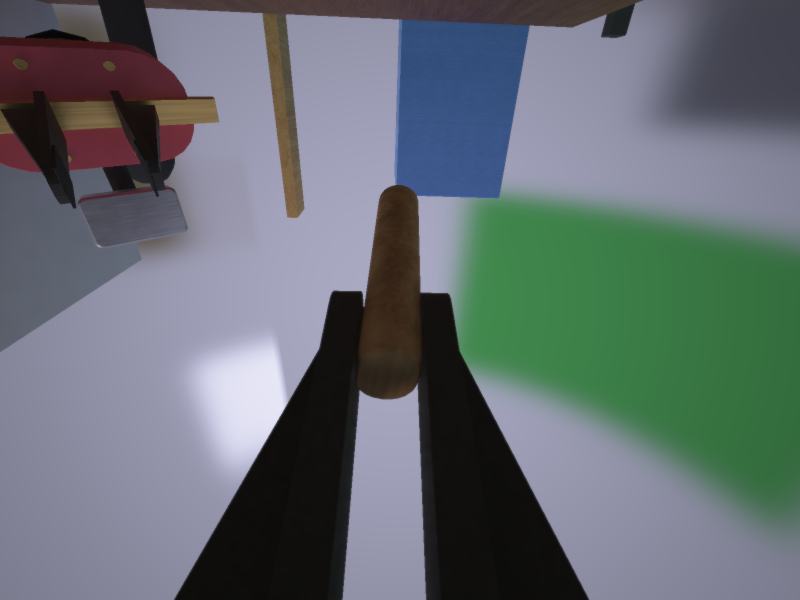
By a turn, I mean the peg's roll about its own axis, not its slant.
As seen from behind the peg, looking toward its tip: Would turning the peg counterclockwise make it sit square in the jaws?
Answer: Yes
